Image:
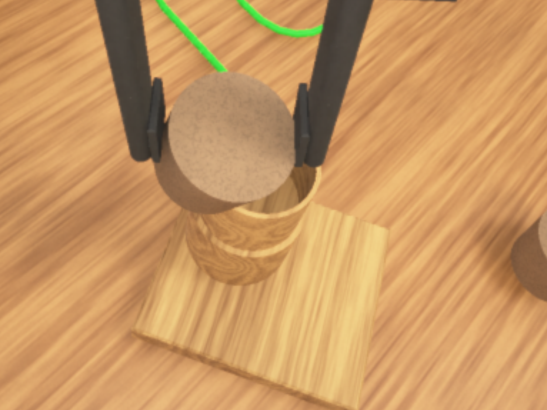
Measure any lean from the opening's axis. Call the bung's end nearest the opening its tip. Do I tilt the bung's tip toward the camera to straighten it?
Yes.
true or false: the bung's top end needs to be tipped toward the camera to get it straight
false
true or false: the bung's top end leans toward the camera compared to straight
true
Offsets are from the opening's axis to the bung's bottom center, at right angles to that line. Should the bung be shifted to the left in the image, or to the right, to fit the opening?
It should be shifted to the right.
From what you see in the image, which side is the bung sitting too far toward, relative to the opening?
The left
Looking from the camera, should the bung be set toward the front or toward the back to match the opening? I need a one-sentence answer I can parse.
It should be set toward the back.
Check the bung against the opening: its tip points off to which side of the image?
Left
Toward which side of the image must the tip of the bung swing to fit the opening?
Right
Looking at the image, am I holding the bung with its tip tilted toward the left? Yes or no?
Yes
